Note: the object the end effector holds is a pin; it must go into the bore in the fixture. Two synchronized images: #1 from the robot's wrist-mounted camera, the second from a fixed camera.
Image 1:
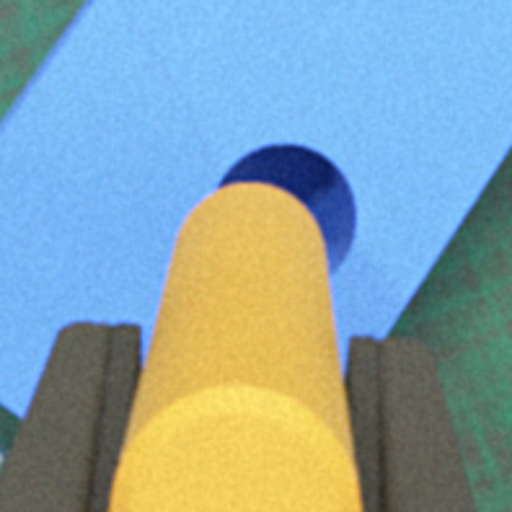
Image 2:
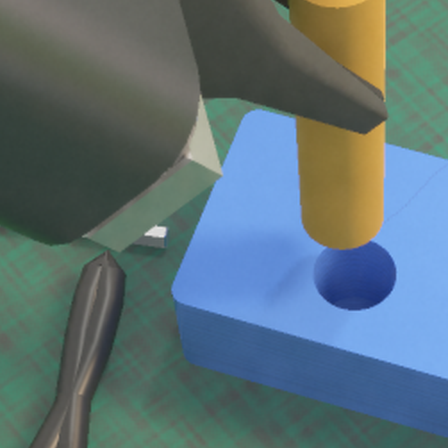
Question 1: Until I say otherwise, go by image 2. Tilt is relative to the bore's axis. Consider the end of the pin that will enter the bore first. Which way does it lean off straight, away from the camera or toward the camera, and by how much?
Toward the camera, 4°
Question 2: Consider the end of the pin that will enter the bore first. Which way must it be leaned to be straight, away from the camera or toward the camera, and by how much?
Away from the camera, 4°
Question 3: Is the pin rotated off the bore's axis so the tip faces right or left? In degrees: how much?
0°
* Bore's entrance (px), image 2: (354, 273)
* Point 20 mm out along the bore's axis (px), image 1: (302, 272)
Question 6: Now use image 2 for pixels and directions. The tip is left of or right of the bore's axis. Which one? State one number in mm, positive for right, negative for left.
-2.0
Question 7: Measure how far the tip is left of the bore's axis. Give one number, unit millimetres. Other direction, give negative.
2.0
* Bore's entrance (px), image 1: (283, 218)
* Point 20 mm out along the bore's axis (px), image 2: (354, 213)
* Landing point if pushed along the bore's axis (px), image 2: (343, 255)
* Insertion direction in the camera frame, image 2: [-0.02, 0.45, 0.89]
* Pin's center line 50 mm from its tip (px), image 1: (238, 454)
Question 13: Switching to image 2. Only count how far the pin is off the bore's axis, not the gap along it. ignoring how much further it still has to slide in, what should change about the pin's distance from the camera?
make it closer
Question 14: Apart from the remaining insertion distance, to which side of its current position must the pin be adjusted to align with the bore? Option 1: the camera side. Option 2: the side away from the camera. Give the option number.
1
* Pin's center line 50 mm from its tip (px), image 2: (337, 17)
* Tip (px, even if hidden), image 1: (249, 259)
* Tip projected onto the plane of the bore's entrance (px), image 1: (241, 228)
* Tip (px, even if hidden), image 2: (342, 219)
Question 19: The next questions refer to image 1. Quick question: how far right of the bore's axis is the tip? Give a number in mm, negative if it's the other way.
-4.1
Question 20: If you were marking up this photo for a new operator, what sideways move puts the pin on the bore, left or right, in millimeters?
Right, 4.1 mm
